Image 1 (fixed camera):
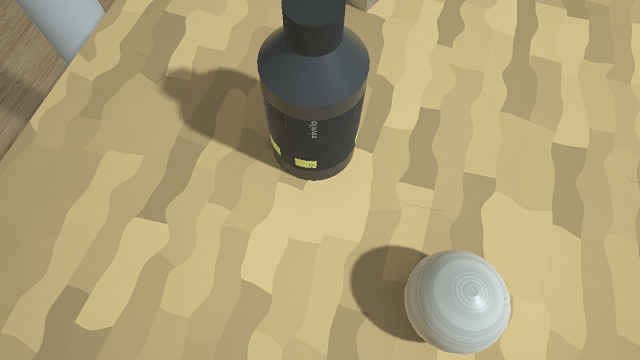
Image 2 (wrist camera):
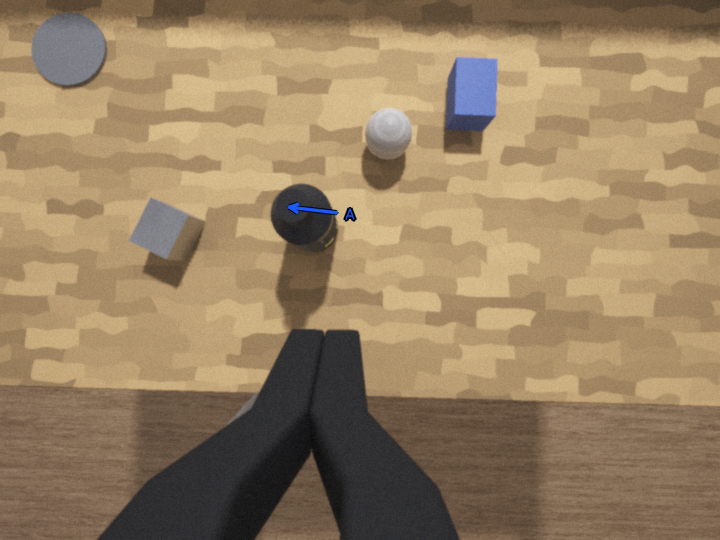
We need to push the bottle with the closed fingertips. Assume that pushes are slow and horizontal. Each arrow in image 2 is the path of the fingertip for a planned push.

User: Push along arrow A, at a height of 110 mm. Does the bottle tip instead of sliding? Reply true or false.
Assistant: true
